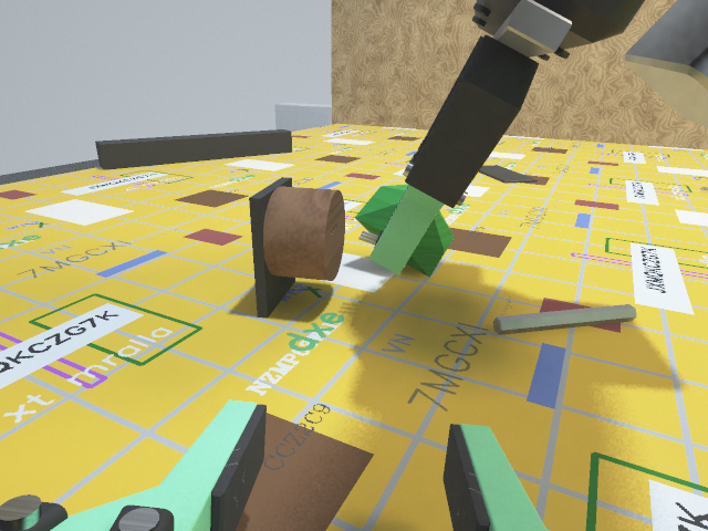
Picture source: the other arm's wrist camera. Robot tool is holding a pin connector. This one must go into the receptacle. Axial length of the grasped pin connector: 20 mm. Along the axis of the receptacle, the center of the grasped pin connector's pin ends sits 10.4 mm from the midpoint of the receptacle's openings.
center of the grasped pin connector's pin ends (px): (360, 234)
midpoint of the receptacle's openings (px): (334, 228)
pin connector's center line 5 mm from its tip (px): (373, 239)
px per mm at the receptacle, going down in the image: 2.6
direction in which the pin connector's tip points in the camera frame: [-0.94, -0.34, 0.06]
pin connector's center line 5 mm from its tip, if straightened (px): (373, 235)
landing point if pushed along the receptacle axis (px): (334, 232)
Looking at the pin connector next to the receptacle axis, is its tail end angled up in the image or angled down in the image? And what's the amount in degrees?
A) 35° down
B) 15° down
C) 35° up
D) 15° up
B
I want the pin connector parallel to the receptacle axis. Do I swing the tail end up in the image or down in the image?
up
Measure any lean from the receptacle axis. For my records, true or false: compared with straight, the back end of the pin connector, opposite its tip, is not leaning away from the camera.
False
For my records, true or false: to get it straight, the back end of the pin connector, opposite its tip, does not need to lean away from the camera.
True
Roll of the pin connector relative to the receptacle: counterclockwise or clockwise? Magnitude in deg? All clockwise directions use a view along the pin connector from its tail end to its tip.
0°
